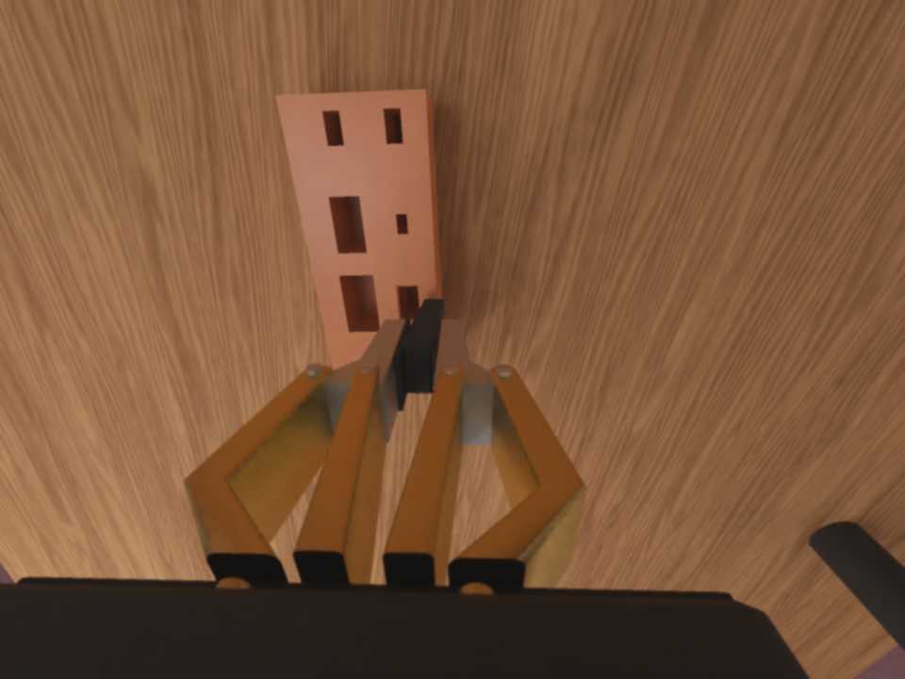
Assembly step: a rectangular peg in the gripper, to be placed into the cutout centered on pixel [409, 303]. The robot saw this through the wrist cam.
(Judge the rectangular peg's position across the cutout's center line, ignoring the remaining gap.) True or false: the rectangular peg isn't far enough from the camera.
False
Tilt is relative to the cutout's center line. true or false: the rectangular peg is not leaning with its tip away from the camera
false
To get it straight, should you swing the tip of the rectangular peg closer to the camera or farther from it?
closer
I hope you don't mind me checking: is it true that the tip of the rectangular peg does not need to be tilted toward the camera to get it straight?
No
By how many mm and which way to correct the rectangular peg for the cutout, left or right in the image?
15.1 mm left
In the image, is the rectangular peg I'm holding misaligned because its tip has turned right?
Yes
